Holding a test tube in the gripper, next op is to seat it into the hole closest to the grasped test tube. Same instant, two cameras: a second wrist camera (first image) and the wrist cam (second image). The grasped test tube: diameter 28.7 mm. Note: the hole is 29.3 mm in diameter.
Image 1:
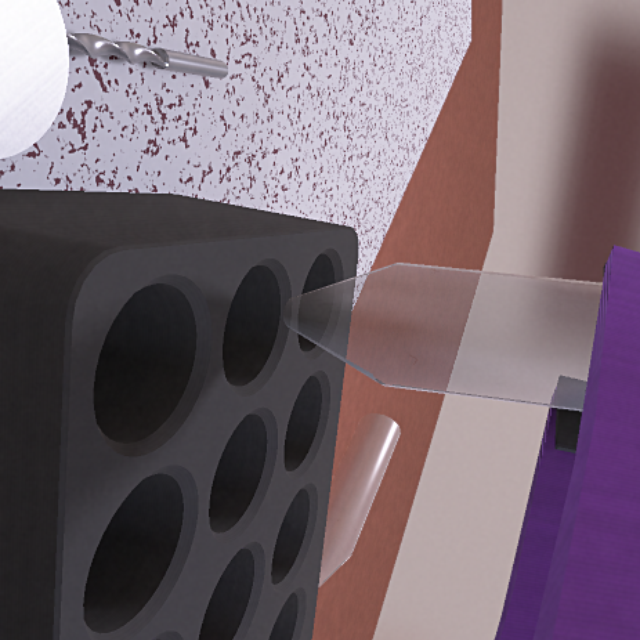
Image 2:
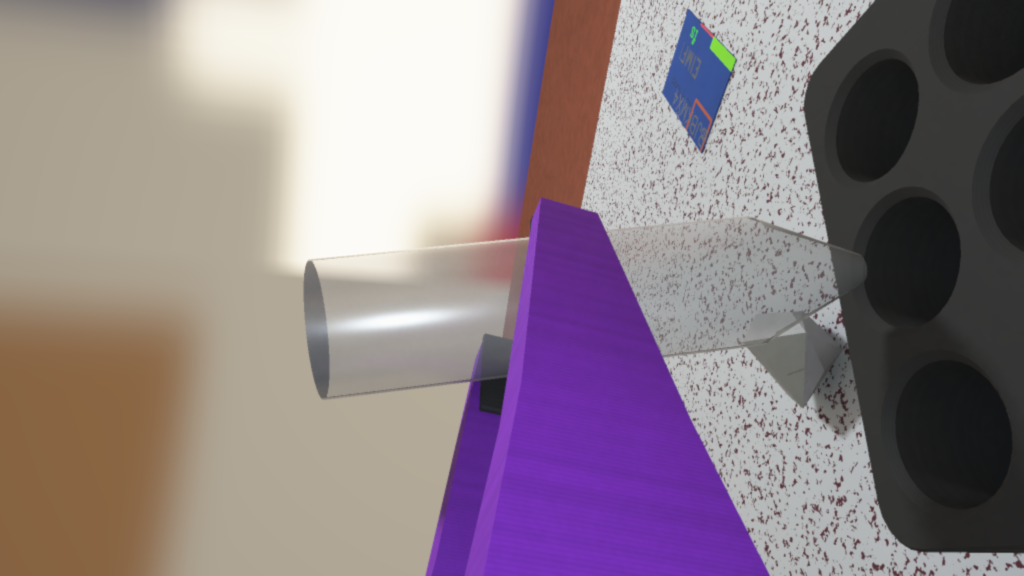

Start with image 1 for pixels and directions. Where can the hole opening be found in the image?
(260, 327)

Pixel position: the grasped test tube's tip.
(292, 312)

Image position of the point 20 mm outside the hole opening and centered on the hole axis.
(344, 342)

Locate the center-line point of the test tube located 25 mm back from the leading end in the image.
(392, 324)

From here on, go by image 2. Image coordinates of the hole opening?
(899, 261)

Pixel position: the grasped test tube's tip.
(856, 269)

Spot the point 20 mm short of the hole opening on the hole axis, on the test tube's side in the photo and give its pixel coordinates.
(817, 254)

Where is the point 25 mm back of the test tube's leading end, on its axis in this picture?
(753, 280)

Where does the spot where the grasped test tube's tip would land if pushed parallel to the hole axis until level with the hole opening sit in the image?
(884, 271)

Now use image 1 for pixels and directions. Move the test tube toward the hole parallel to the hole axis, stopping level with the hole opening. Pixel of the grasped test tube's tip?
(262, 307)

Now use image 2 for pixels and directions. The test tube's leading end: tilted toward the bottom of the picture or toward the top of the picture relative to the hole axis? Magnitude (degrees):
up, 10.5 degrees

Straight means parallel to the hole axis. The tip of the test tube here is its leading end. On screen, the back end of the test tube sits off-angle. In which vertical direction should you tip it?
Up

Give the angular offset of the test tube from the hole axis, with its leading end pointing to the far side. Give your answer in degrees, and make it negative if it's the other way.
-1.0

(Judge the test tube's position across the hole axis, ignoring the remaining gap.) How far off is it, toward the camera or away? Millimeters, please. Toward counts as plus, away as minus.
-4.3 mm

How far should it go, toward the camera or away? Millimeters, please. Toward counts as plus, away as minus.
+4.3 mm

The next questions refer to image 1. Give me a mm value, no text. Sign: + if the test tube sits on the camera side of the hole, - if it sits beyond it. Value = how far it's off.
1.4
